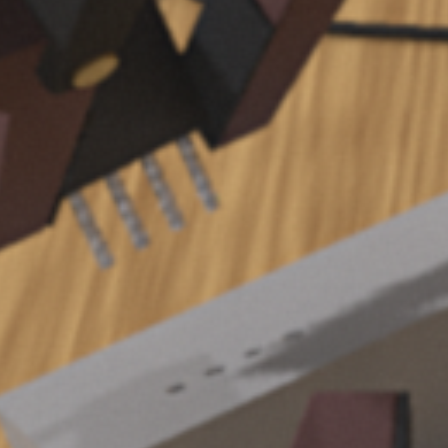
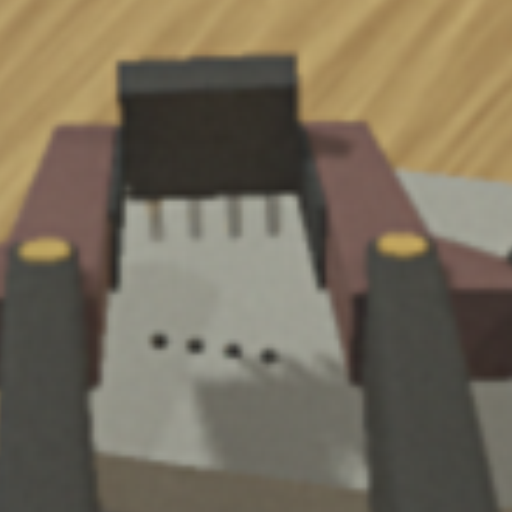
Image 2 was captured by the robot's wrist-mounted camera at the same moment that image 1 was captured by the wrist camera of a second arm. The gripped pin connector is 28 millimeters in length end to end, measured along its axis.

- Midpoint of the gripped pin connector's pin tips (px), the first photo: [162, 237]
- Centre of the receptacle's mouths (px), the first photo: [236, 360]
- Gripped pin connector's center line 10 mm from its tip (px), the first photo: [126, 160]
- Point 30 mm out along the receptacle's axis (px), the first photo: [137, 121]
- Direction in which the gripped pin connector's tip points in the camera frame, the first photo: [0.38, 0.88, 0.30]
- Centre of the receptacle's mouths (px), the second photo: [214, 348]
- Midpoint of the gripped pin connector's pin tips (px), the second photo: [215, 234]
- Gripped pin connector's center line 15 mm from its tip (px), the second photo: [211, 153]
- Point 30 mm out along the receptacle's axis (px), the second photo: [217, 198]
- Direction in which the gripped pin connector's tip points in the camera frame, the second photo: [0.07, 0.72, 0.69]
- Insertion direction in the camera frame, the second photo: [0.03, 0.71, 0.70]
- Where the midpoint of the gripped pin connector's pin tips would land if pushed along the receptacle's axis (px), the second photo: [214, 309]
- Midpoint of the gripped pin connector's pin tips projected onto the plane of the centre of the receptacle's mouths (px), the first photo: [212, 357]
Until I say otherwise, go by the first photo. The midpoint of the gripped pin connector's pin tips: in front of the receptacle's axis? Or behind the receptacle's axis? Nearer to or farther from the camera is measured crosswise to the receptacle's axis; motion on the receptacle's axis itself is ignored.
Behind
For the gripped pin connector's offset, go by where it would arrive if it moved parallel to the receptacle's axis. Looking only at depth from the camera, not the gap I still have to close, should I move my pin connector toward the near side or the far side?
Toward the near side.
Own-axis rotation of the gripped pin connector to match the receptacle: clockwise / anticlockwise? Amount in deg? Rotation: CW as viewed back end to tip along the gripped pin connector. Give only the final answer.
11° clockwise
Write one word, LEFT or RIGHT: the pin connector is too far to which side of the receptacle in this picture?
LEFT
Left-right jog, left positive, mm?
-2.5 mm
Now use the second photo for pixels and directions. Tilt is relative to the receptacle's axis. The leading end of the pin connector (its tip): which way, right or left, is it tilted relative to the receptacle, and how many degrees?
Right, 2°
